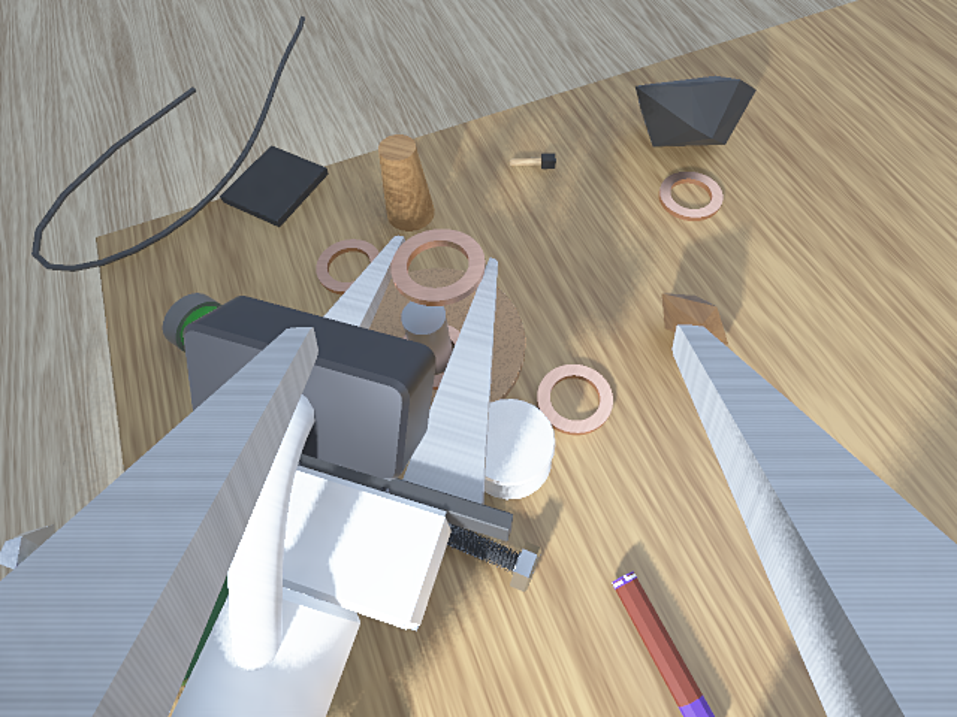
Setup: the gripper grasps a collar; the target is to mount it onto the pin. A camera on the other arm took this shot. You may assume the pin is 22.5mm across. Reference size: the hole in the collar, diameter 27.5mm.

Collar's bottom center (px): [438, 269]
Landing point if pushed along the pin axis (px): [446, 315]
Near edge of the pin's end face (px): [427, 334]
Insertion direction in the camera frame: [0.03, 0.47, 0.88]
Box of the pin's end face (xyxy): [401, 297, 445, 334]
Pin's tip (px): [423, 315]
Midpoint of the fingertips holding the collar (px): [447, 250]
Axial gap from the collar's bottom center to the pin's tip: 37.6 mm
